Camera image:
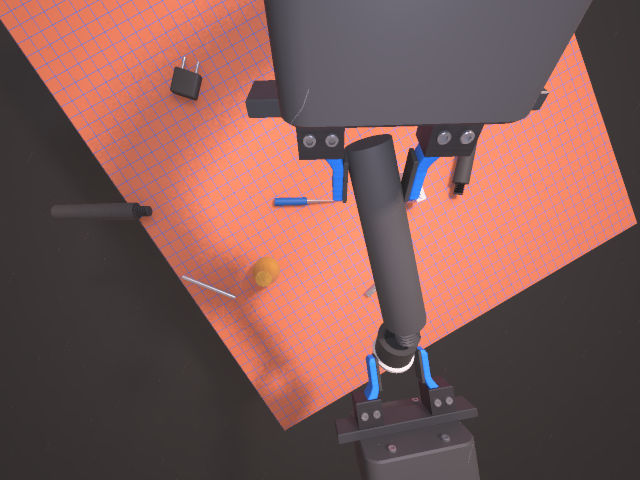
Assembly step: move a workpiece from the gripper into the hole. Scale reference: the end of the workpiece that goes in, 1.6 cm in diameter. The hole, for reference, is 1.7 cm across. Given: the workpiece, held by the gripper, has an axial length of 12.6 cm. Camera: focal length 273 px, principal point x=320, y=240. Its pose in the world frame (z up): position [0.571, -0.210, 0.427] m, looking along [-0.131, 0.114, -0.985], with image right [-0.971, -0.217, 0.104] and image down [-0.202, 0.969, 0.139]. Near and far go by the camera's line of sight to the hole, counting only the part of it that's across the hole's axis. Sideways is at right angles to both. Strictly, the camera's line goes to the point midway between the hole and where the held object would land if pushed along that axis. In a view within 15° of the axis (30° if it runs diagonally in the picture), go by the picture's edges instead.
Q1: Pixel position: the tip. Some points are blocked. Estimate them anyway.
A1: x=408, y=337

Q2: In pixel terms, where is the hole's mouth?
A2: x=398, y=336

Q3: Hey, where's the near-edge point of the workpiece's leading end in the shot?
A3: x=404, y=346

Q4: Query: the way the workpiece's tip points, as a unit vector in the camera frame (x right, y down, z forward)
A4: [0.29, 0.83, 0.48]

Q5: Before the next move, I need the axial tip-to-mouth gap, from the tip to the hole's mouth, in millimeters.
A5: 3 mm

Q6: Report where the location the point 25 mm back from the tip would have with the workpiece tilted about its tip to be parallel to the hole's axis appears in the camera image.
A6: x=416, y=316

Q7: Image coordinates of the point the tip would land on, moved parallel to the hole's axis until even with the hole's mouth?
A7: x=407, y=339

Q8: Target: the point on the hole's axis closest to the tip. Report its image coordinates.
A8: x=398, y=334

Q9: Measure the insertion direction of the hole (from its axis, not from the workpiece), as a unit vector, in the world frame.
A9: [-0.27, 0.78, -0.57]

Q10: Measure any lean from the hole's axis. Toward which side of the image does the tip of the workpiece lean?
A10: Right

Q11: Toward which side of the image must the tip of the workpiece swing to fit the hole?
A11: Left

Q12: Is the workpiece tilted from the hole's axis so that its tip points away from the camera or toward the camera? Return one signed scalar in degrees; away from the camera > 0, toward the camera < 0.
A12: -3.6

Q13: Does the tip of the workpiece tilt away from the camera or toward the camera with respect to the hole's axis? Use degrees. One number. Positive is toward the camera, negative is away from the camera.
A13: 3.6

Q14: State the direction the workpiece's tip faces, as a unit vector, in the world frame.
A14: [-0.51, 0.79, -0.33]

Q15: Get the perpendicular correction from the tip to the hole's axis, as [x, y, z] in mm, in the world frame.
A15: [5.6, 0.1, -2.4]

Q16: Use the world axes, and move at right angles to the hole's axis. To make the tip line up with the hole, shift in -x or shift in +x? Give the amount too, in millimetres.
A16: +x, 6 mm
